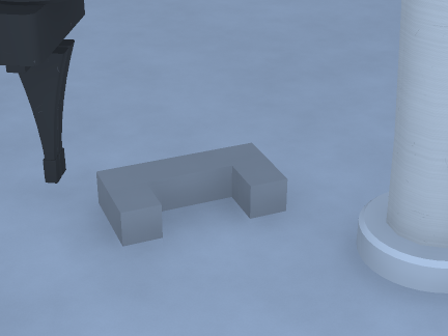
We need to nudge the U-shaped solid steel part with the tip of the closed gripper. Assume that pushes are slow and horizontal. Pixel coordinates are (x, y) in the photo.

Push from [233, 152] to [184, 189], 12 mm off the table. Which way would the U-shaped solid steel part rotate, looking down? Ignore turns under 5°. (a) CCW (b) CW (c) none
b
